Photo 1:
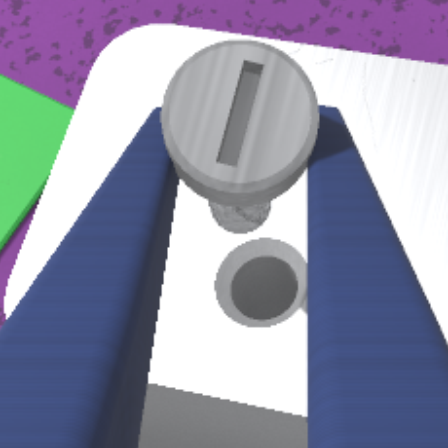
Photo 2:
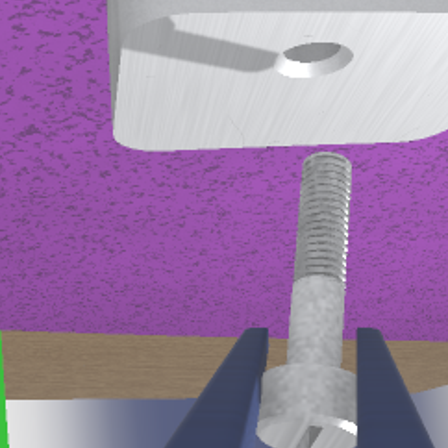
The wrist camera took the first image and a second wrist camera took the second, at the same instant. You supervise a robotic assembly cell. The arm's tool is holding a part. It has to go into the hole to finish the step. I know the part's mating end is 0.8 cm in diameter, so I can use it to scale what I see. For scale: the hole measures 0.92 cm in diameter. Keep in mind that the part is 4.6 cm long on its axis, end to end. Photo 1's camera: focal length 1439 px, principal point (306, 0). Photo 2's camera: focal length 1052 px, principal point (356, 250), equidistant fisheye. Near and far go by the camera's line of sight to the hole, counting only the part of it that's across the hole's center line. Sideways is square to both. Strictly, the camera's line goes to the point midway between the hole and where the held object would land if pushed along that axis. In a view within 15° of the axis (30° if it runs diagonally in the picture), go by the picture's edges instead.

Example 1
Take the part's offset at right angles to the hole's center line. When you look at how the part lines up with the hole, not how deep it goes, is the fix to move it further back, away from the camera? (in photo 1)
No
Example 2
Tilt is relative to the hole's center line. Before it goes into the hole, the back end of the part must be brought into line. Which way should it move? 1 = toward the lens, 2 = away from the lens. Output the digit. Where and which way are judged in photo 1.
2
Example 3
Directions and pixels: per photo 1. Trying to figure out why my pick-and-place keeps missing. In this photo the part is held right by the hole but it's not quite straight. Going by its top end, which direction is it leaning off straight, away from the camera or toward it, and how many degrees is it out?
Toward the camera, 18°
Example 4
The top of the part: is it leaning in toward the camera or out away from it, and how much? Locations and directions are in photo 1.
In toward the camera, 18 degrees
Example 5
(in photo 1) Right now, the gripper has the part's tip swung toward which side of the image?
Left
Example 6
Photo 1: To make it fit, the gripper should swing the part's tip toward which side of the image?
Right
